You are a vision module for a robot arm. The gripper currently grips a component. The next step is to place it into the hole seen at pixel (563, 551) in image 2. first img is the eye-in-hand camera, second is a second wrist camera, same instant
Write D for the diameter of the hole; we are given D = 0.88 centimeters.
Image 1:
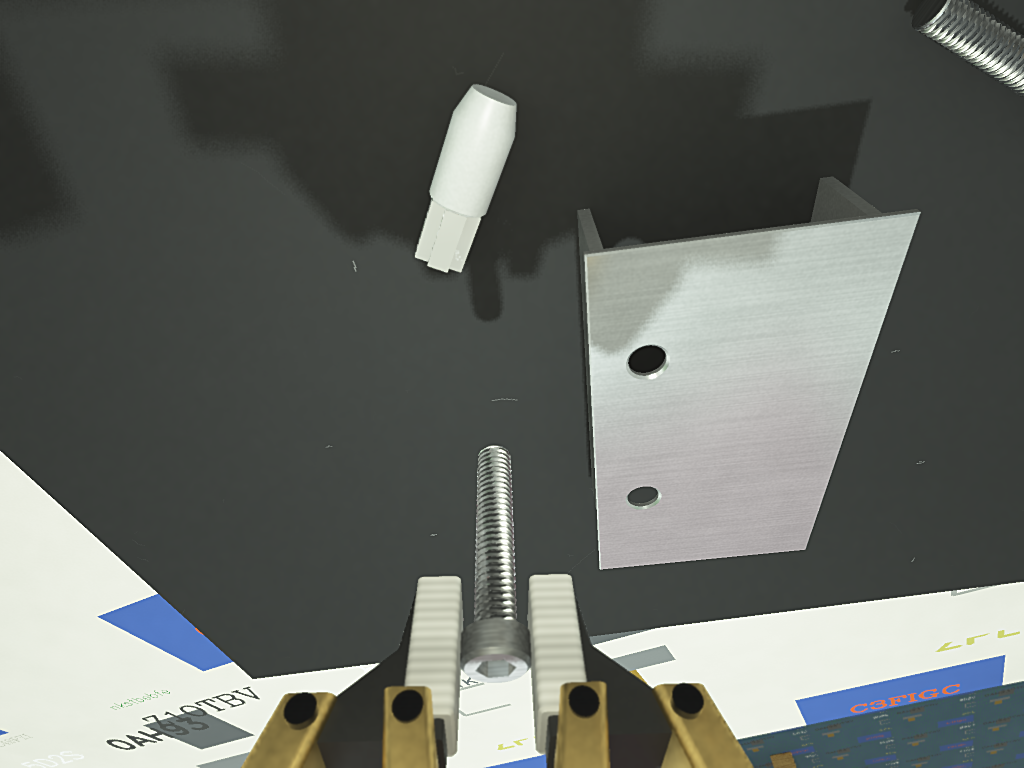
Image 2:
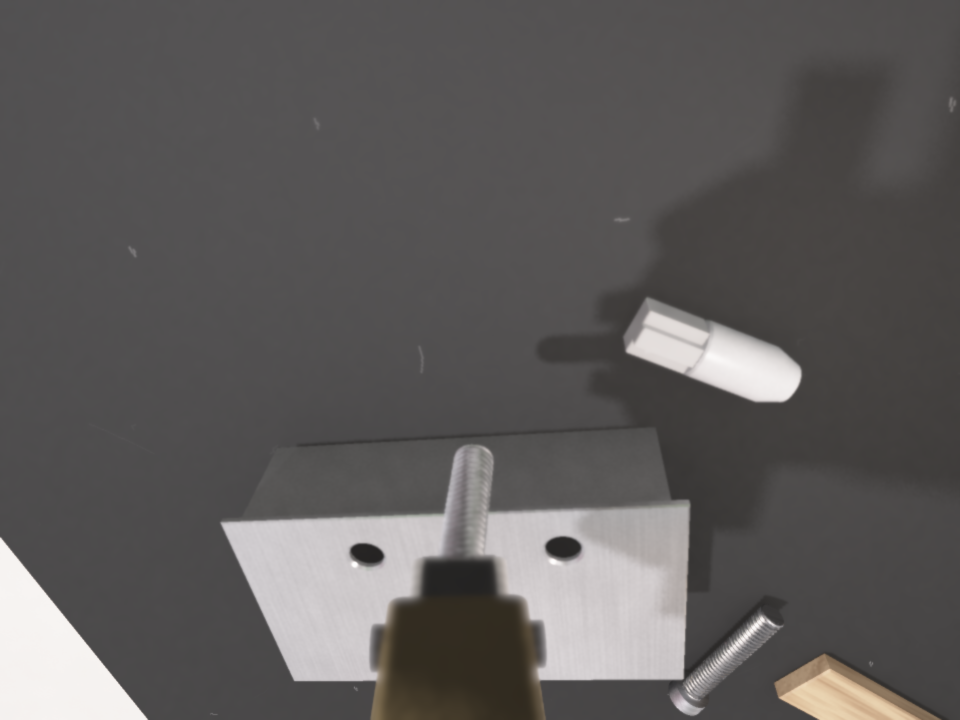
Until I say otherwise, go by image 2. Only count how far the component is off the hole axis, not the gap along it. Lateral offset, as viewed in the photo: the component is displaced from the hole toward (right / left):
Left

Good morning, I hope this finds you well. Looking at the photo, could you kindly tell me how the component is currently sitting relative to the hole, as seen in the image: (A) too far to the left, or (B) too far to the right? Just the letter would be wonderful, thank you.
A

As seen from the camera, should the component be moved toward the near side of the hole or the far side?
far
